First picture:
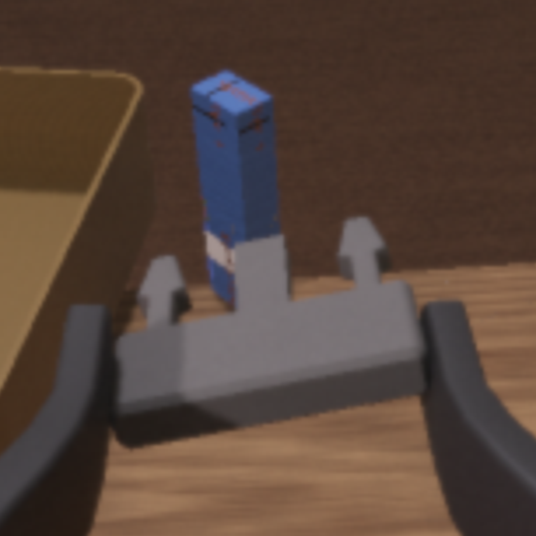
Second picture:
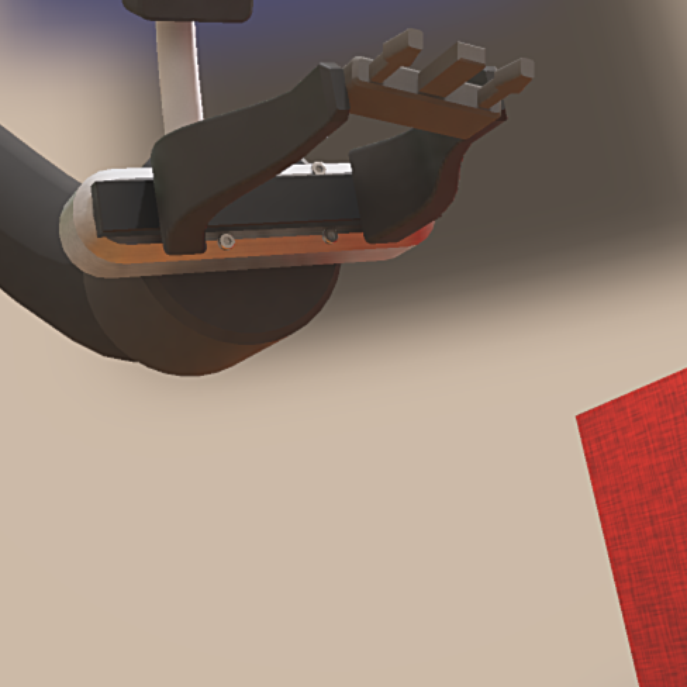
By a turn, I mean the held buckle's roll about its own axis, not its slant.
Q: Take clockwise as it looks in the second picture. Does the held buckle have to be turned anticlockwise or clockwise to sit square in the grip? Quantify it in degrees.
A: Anticlockwise, 13°
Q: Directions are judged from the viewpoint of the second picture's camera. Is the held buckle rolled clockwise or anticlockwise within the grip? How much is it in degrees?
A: Clockwise, 13°
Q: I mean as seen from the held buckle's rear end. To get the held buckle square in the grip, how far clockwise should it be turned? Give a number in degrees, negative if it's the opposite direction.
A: 13
